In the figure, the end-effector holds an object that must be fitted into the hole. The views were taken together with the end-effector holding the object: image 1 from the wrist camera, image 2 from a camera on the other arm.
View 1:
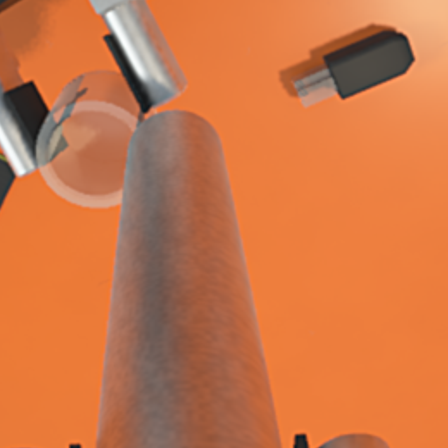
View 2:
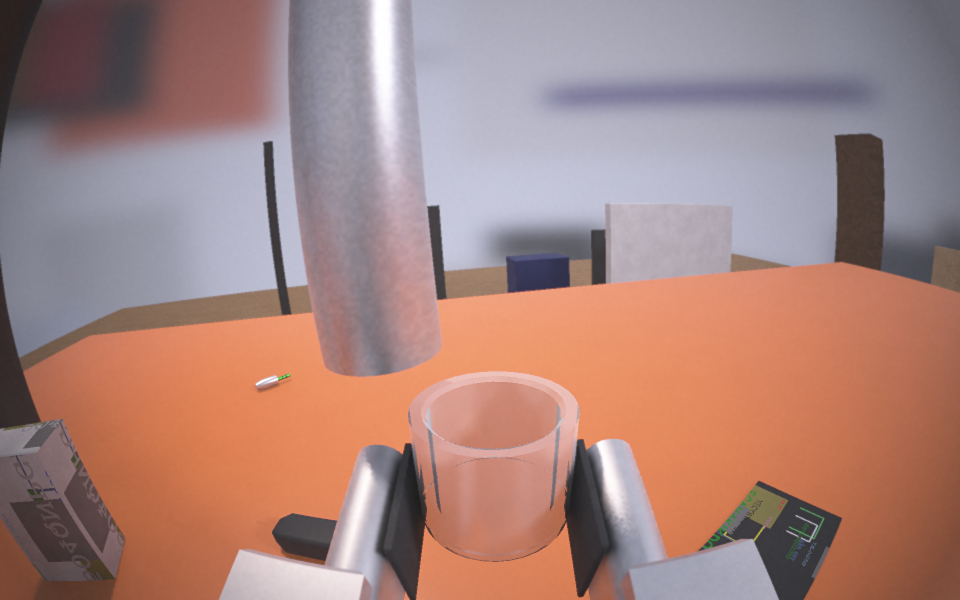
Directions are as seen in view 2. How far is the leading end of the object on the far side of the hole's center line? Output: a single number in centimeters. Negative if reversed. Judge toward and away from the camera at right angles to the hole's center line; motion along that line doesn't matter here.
0.89
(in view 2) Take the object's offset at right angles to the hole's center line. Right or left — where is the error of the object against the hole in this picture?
Left
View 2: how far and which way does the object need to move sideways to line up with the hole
19.1 mm right
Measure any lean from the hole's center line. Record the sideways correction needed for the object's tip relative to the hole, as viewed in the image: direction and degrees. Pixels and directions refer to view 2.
Left, 3°
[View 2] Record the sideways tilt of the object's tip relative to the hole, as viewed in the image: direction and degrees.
Right, 3°
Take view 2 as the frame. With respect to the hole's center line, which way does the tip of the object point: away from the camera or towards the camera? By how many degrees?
0°
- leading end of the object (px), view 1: (175, 154)
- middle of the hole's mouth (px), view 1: (94, 156)
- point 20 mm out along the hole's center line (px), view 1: (82, 194)
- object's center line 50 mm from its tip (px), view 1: (180, 271)
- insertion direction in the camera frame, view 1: [0.00, -0.52, 0.86]
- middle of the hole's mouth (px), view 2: (493, 406)
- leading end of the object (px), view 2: (382, 350)
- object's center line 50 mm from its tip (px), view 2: (351, 76)
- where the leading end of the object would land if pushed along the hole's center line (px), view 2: (387, 392)
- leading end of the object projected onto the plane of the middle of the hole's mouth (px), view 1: (176, 139)
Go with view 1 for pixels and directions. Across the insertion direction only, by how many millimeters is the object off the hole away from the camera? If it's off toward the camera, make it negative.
-8.3 mm
